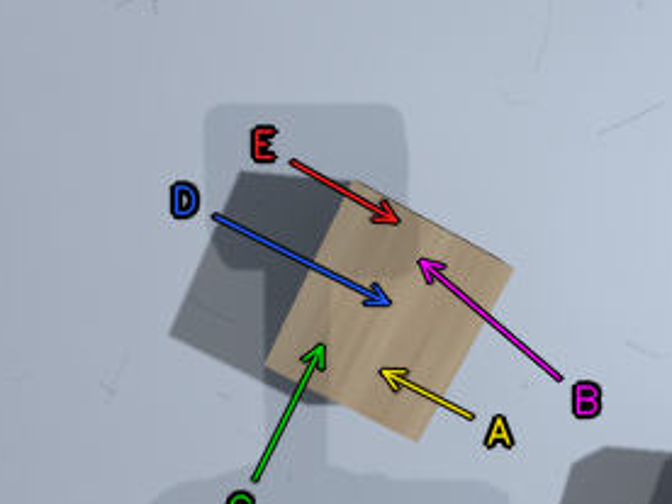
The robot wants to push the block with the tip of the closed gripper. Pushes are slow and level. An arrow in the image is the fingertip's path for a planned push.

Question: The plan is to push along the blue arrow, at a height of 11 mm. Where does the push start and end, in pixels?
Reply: From (215, 216) to (387, 303)

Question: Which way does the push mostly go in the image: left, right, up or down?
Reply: right

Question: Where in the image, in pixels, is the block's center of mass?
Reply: (388, 307)

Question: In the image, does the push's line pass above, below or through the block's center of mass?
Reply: Through it

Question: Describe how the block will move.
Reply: It slides along with almost no turn.
